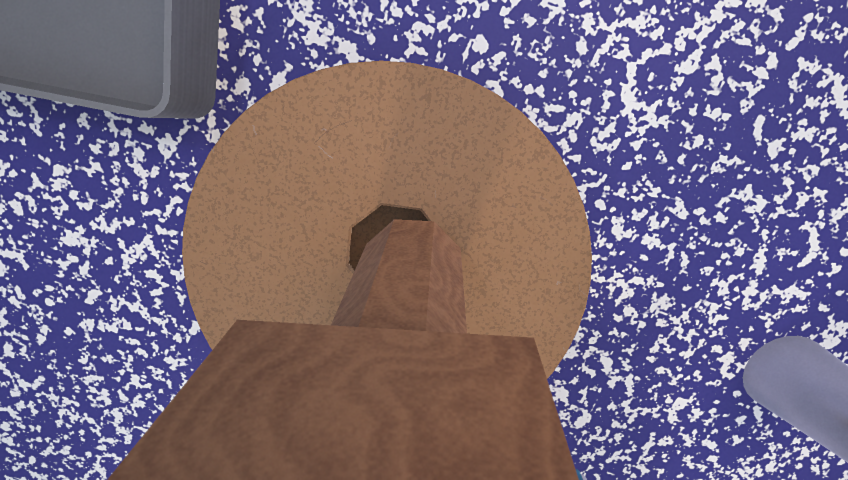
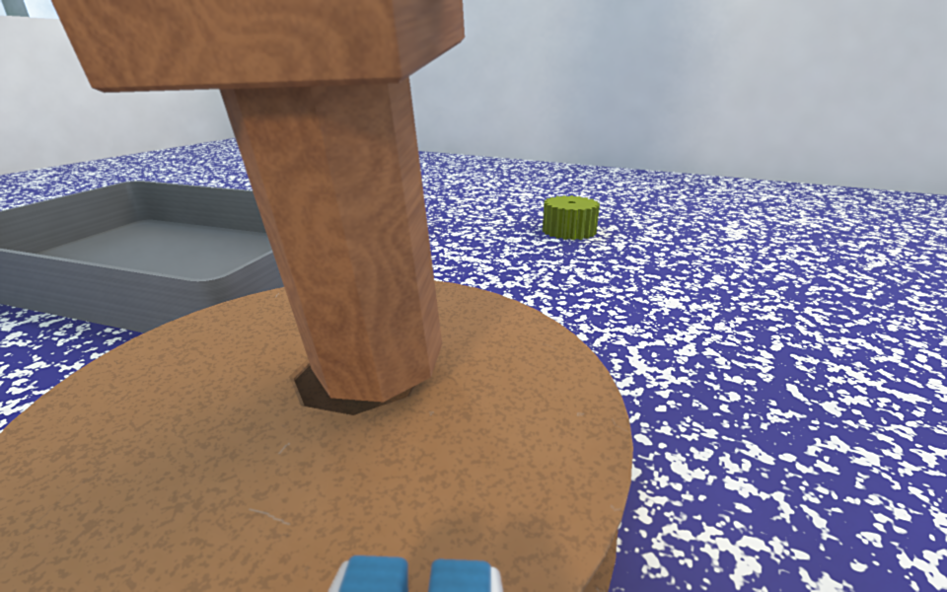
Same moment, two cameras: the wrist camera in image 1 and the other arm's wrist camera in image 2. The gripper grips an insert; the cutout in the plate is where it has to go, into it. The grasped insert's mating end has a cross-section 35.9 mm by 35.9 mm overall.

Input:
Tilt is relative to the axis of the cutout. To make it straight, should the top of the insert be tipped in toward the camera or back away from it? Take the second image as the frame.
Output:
It should be tipped 6 degrees back away from the camera.
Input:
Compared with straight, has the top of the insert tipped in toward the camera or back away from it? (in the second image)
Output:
It has tipped 6 degrees in toward the camera.
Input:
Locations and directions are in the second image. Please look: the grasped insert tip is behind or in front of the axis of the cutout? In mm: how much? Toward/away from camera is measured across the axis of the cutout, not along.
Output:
In front, 4.7 mm
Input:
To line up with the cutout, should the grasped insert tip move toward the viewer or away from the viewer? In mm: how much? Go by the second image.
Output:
Away, 4.7 mm
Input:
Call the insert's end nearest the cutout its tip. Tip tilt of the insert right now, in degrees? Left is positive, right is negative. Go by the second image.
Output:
-5°
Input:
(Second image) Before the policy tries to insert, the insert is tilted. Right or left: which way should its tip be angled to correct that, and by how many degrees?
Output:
Left, 5 degrees
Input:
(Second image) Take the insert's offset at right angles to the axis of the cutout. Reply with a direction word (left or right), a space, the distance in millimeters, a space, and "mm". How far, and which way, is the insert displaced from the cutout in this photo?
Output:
right 6.0 mm
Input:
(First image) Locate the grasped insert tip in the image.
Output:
(412, 263)
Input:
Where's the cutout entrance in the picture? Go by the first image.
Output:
(395, 252)
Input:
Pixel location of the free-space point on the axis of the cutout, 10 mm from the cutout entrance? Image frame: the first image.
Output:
(393, 260)
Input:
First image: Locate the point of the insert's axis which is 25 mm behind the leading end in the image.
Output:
(407, 297)
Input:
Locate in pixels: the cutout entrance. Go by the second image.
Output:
(359, 370)
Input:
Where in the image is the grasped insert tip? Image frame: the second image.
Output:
(378, 356)
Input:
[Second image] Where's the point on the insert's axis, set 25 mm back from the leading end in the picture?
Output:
(362, 285)
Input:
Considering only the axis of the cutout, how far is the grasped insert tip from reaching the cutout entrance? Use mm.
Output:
7.3 mm
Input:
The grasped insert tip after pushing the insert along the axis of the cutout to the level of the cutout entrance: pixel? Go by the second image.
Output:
(380, 376)
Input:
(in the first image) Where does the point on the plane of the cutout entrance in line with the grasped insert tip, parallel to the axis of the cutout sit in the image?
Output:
(413, 257)
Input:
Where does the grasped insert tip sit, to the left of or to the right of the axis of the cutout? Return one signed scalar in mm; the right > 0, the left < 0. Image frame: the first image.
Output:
7.6
